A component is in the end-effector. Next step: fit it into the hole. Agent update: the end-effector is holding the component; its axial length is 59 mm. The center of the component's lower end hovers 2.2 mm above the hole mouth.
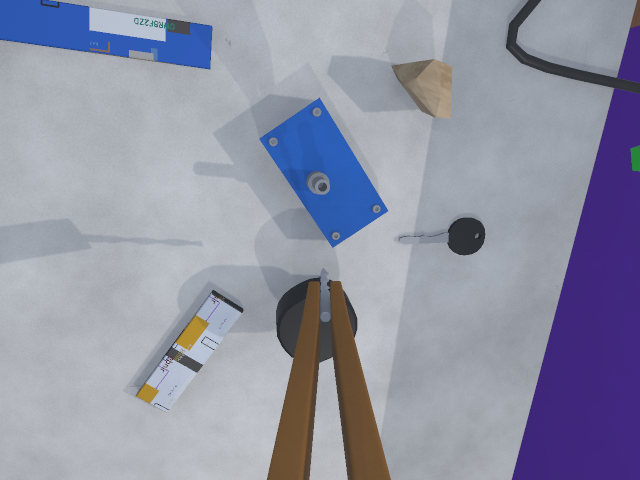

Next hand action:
Tilt the component's tail end 7° right, pivoting on its leading end. Move the component 0.0010 m left and 0.0442 m up in the image. Then guide it straight in.
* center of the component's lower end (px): (324, 271)
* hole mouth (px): (322, 187)
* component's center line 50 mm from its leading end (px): (325, 308)
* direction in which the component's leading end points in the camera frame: [0.01, -0.23, 0.97]
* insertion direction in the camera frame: [-0.12, -0.25, 0.96]
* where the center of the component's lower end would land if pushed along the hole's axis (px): (324, 270)
